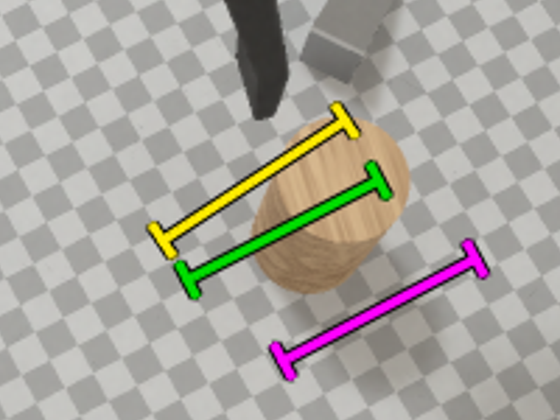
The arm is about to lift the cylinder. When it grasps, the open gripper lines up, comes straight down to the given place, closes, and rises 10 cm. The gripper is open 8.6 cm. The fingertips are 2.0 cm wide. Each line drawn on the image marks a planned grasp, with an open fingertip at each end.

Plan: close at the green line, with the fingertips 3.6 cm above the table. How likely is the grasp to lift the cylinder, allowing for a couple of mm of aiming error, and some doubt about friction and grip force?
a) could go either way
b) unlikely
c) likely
c
